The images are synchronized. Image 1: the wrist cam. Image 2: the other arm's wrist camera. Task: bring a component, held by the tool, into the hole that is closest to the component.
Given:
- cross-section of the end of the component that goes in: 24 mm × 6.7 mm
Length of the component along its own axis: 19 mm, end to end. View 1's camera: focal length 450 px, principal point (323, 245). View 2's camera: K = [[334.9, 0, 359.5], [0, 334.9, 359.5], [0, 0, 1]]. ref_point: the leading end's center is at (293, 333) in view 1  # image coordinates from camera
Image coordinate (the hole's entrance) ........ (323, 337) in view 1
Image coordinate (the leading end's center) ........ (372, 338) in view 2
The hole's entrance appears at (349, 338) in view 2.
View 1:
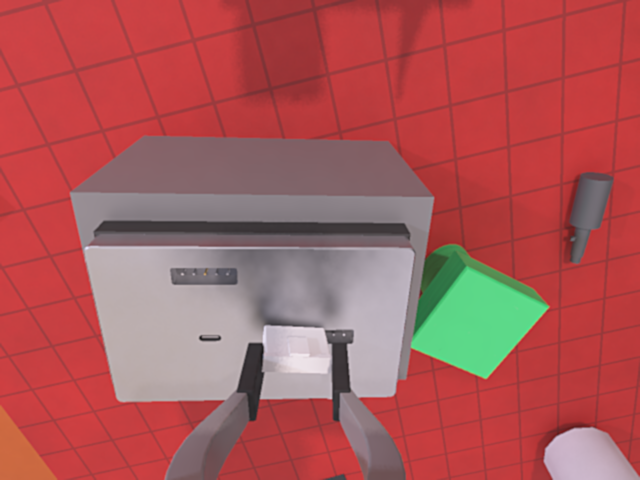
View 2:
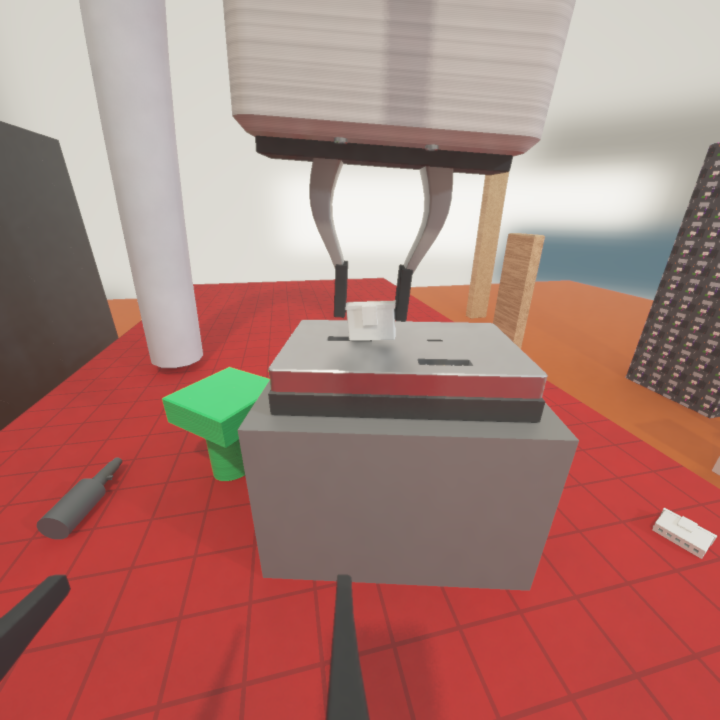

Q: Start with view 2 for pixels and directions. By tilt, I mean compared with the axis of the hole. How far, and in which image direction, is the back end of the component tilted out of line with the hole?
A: 4.9° to the left
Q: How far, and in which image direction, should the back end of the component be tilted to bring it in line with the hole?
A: 4.9° to the right
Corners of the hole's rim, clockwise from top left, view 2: (328, 336), (372, 337), (372, 341), (326, 340)
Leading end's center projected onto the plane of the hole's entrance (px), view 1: (293, 330)
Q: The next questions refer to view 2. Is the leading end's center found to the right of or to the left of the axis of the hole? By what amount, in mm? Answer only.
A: 12.3 mm right
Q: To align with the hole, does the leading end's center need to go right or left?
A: Left
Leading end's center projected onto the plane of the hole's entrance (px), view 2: (372, 341)
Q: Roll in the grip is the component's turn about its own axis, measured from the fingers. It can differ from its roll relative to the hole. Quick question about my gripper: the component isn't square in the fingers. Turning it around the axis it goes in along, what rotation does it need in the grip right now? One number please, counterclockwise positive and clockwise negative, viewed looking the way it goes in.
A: 9.4°
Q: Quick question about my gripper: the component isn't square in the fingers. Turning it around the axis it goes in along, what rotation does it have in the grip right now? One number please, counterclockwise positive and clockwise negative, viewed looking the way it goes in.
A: -9.4°
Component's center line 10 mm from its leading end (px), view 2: (371, 320)
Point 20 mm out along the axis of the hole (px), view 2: (349, 302)
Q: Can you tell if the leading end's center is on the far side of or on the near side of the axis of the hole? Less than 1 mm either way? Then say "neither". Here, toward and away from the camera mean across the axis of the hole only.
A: Near side
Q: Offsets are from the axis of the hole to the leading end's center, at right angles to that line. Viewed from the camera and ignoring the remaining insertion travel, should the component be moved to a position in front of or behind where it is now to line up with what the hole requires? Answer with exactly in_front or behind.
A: behind
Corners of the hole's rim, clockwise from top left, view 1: (293, 330), (354, 329), (353, 343), (293, 344)
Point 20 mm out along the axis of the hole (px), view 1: (327, 370)
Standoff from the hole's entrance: 2.0 mm
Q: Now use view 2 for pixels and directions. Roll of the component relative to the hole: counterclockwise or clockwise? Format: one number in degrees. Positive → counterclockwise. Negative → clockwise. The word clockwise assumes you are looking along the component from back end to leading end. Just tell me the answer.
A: -7.3
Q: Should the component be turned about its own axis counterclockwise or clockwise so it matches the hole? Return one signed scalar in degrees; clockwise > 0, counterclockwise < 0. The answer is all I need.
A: -7.3
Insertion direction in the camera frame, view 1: [-0.06, -0.44, 0.89]
